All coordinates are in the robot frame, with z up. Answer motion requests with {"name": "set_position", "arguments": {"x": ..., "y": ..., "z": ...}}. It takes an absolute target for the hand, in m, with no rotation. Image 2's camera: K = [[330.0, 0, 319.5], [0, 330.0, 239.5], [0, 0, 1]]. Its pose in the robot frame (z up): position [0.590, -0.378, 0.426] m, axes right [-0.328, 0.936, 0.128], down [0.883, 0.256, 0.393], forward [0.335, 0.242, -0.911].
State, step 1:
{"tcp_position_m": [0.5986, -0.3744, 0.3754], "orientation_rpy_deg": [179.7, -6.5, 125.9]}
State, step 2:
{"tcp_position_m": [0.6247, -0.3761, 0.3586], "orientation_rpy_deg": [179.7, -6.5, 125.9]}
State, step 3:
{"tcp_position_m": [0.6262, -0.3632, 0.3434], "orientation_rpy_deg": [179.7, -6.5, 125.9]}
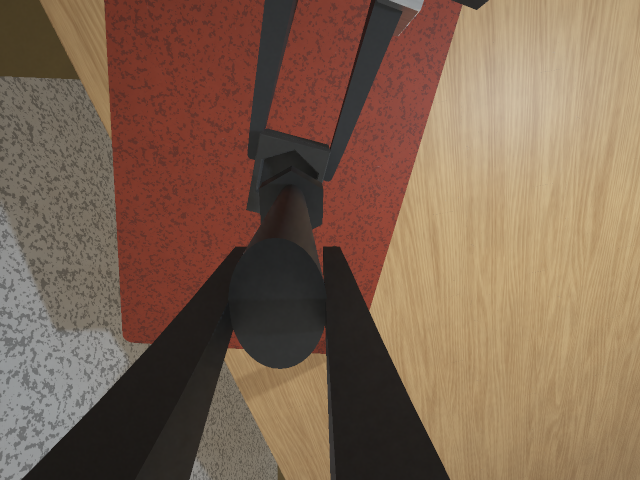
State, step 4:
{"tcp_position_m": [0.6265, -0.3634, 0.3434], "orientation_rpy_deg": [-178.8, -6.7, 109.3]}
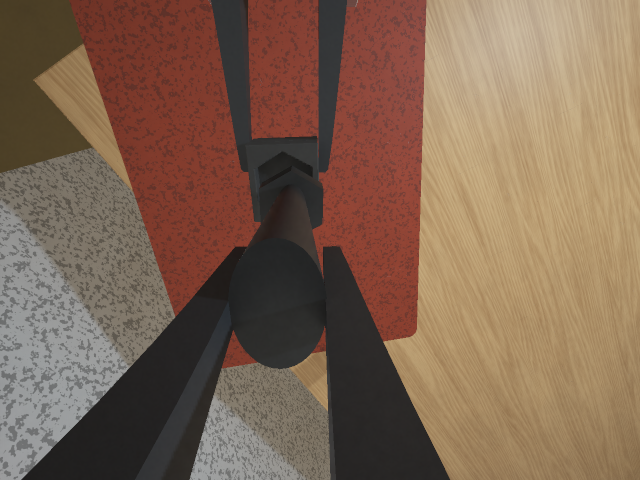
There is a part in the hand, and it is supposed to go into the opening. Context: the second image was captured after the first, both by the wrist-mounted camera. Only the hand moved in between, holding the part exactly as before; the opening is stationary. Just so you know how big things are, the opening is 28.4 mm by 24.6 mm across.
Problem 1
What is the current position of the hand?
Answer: [0.6265, -0.3634, 0.3434]
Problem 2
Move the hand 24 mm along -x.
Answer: {"name": "set_position", "arguments": {"x": 0.6025, "y": -0.3634, "z": 0.3434}}
